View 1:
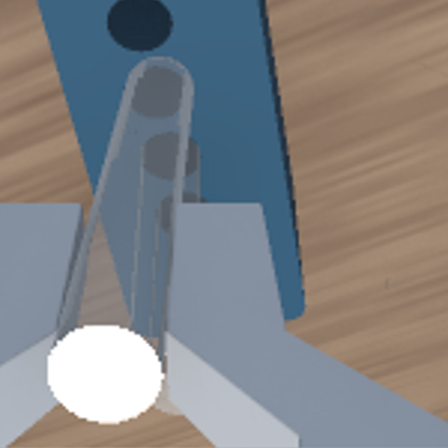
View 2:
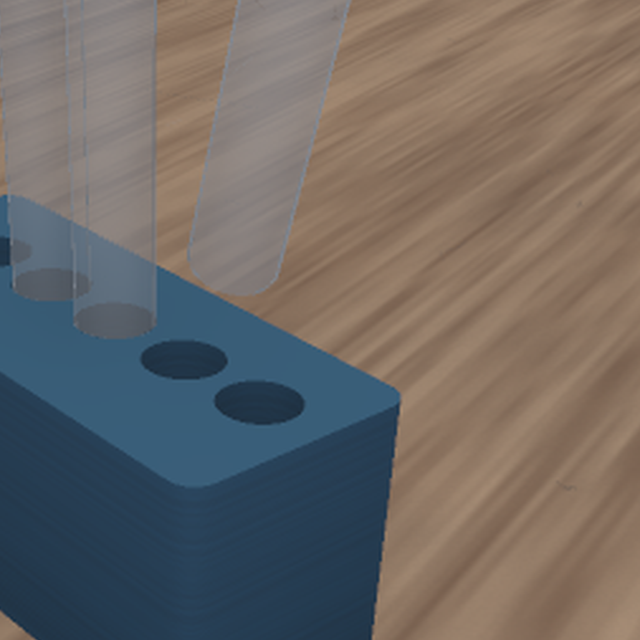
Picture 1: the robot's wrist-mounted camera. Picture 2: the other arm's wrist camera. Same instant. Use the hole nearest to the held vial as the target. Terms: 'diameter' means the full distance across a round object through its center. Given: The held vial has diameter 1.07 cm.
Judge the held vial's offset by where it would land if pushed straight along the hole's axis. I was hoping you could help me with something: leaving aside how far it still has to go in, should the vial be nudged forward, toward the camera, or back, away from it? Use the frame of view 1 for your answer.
forward
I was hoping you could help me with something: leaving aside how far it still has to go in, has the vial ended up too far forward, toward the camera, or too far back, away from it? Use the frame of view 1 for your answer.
back
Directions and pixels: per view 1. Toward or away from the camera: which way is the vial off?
Away from the camera
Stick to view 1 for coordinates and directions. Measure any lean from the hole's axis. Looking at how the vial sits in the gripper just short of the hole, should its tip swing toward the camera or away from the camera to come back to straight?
Its tip should swing 14.4° toward the camera.
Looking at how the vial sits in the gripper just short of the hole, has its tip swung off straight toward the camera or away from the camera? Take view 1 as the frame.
Its tip has swung 14.4° away from the camera.
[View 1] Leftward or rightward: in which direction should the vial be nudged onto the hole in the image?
Leftward
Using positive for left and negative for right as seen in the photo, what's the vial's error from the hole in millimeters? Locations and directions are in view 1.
-4.1 mm
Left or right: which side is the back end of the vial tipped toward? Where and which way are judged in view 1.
Left
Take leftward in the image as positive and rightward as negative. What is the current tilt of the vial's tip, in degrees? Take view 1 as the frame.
-2.9°
